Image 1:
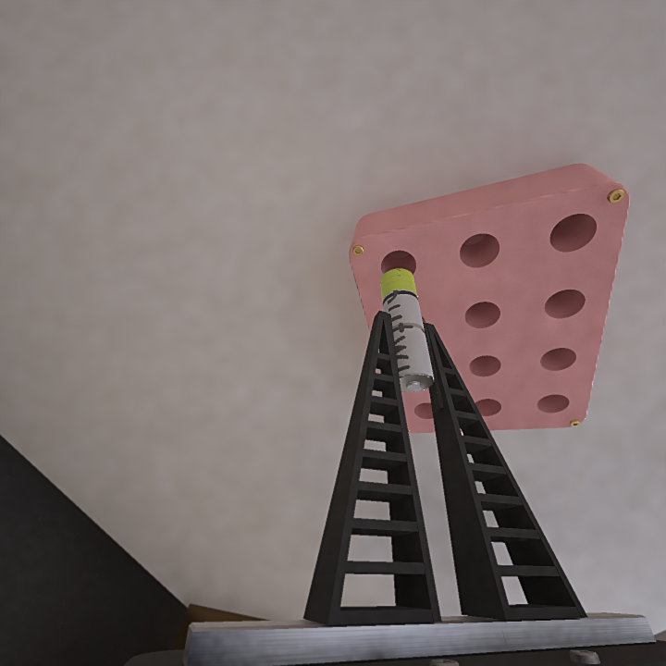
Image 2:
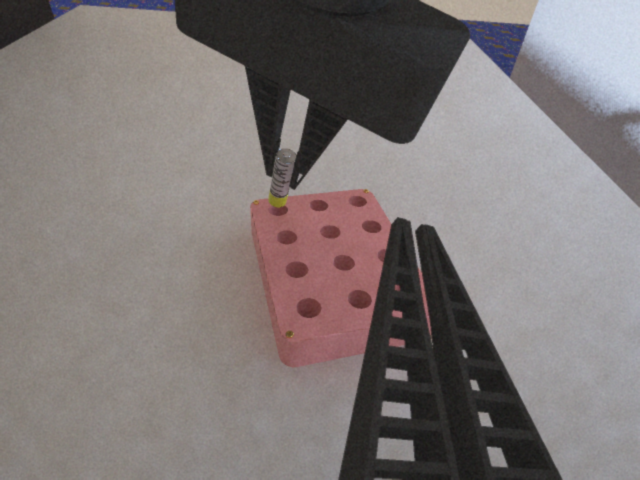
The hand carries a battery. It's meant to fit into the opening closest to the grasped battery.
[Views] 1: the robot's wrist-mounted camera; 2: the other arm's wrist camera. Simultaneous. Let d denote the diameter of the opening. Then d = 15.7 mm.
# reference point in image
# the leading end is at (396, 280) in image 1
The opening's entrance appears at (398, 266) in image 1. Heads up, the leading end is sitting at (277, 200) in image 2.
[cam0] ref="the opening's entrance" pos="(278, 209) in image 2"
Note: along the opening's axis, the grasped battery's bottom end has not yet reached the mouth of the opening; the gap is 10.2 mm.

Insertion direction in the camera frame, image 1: [0.17, -0.62, 0.76]
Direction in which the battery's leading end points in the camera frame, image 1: [0.01, -0.81, 0.59]
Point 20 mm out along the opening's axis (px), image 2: (278, 189)
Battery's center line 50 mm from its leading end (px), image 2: (286, 155)
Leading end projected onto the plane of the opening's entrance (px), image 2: (277, 210)
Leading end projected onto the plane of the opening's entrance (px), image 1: (396, 268)

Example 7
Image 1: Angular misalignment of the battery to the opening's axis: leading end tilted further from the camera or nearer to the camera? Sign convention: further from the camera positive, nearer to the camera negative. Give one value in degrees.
-16

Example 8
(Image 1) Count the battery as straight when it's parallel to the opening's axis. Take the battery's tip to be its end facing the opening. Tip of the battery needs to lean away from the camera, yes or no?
Yes

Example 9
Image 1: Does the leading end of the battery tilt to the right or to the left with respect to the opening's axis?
Left

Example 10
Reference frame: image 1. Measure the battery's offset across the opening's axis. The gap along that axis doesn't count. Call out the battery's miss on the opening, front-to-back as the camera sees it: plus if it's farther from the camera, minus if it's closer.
+1.2 mm

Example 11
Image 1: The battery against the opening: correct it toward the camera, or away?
toward the camera

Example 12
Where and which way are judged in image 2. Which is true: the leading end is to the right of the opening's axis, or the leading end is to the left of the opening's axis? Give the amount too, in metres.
Left, 0.0007 m

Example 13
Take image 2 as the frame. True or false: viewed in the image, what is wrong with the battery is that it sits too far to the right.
False
